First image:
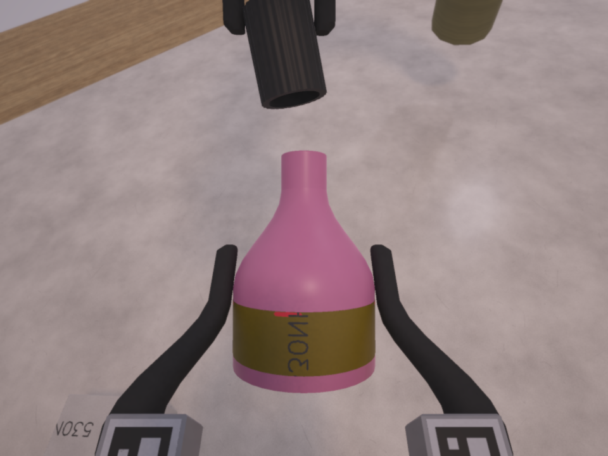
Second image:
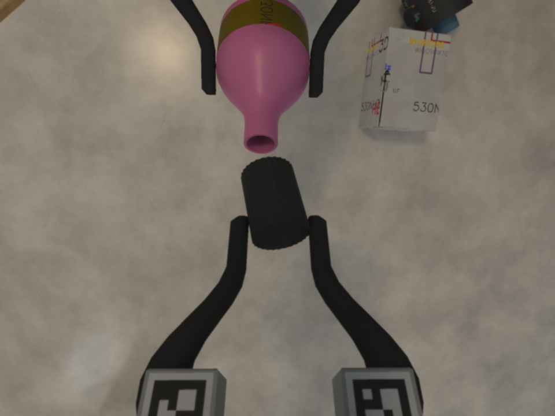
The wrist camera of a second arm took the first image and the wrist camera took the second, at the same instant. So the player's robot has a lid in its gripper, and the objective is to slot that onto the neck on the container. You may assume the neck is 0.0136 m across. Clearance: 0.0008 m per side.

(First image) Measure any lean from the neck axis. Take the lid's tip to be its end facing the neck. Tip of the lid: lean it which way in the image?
Left

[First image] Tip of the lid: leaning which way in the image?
Right

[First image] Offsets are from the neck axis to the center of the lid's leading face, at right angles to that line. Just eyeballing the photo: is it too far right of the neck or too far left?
It's too far left.

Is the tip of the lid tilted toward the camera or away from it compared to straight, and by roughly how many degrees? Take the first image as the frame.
Away from the camera, 7°

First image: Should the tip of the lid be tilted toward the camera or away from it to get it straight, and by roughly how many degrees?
Toward the camera, 7°

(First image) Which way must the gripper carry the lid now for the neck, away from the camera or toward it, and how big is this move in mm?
Away from the camera, 3.1 mm.
